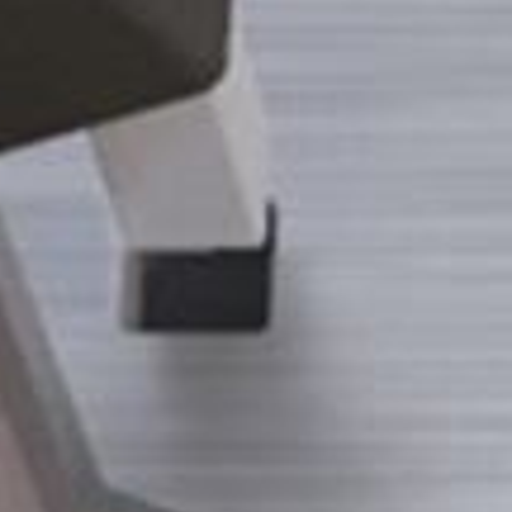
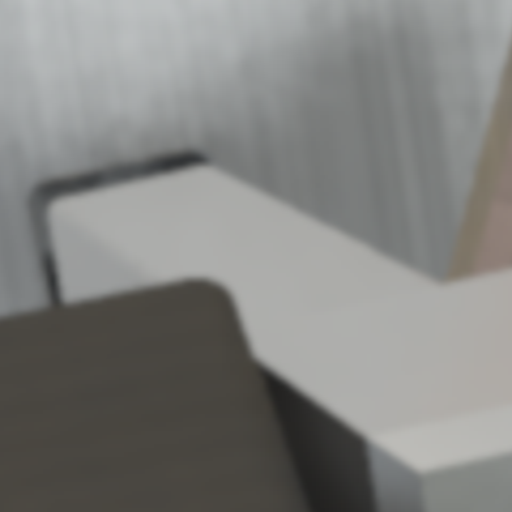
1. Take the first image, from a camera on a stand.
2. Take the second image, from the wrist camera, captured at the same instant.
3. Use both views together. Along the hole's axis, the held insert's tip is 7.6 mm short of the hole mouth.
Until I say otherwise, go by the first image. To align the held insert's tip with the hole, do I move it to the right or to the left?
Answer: left
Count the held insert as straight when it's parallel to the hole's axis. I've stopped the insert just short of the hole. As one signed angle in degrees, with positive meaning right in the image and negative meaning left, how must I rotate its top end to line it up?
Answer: 4°
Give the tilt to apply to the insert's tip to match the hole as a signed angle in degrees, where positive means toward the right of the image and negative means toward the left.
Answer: -4°
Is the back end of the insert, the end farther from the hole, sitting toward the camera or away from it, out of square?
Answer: Toward the camera
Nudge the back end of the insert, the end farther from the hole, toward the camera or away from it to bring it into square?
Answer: Away from it
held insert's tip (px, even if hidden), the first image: (198, 188)
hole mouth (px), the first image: (197, 265)
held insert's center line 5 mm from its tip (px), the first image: (185, 149)
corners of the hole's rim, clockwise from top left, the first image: (128, 201), (276, 201), (268, 331), (117, 330)
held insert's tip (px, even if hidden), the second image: (141, 263)
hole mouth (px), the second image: (133, 253)
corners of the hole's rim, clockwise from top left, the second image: (30, 185), (208, 148), (236, 320), (60, 355)
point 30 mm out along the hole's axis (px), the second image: (218, 358)
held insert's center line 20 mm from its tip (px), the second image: (262, 349)
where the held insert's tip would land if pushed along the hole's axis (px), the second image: (124, 242)
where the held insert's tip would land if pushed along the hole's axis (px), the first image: (209, 260)
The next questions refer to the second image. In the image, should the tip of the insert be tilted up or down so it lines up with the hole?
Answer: down
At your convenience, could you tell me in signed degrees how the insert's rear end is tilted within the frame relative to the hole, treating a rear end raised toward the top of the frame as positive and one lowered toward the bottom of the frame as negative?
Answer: -2°
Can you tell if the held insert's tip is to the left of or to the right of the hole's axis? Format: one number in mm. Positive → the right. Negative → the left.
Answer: 0
